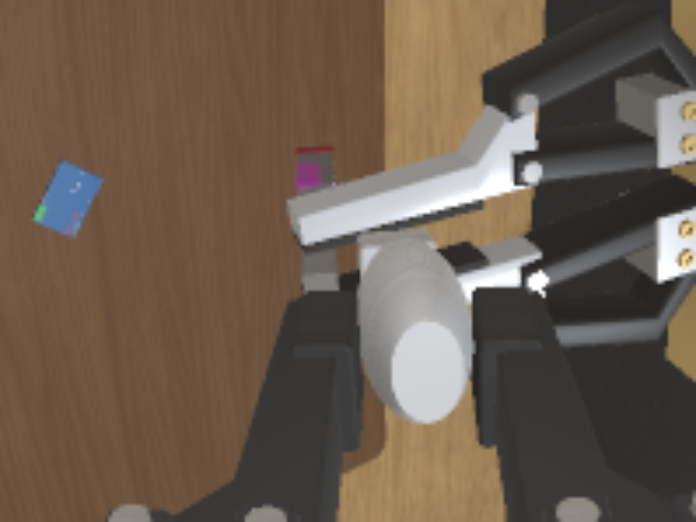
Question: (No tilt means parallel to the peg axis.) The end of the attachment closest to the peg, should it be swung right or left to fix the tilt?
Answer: It should be swung right.

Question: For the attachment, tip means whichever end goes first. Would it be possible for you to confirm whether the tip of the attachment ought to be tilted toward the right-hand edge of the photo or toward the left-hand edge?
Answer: It ought to be tilted toward the right-hand edge.

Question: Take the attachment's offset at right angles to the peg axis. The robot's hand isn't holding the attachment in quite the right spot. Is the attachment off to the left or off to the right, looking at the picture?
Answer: It's off to the right.

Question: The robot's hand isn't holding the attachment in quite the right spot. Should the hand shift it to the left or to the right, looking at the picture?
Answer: It should shift it to the left.

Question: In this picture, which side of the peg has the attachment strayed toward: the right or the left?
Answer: It has strayed toward the right.

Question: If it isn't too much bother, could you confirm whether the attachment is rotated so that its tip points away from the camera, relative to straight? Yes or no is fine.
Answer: Yes

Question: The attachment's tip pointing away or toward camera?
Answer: away

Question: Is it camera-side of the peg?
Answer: Yes.

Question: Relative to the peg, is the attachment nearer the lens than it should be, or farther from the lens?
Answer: Nearer
